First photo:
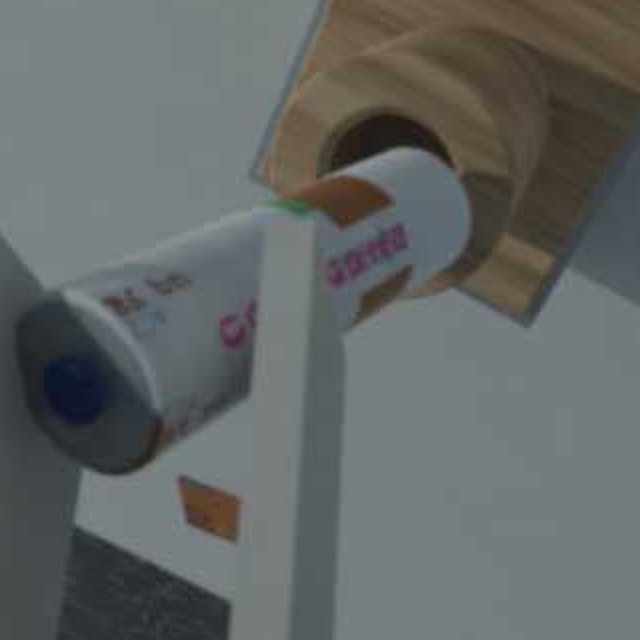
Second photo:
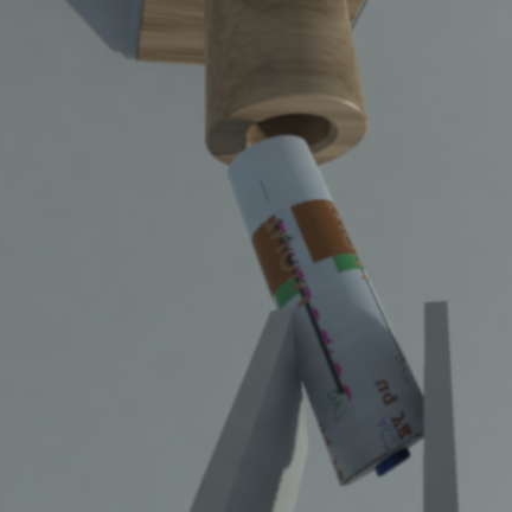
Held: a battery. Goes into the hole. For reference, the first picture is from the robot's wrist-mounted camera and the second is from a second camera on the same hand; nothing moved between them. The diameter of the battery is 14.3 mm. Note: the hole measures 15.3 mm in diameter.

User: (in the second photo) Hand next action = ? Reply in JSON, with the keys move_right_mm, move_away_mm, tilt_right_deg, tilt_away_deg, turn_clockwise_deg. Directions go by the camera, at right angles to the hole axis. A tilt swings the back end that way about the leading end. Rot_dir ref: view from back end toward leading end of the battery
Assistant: {"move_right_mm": 4.2, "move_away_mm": 1.3, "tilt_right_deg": -15, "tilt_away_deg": 4, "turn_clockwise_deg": 0}
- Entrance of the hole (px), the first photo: (389,182)
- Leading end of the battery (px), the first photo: (414,211)
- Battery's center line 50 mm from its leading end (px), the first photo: (80,387)
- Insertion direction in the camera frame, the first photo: [0.18, -0.36, 0.91]
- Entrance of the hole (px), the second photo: (290,138)
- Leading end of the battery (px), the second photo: (267,159)
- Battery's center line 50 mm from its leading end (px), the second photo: (390,457)
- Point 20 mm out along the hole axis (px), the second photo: (300,243)
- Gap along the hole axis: 4.4 mm
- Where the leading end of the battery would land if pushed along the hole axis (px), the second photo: (266,137)
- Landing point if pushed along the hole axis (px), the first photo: (422,201)
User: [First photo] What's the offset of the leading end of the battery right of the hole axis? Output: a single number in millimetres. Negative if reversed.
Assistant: 3.9
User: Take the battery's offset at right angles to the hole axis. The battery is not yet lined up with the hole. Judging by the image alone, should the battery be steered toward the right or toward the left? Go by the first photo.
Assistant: Toward the left
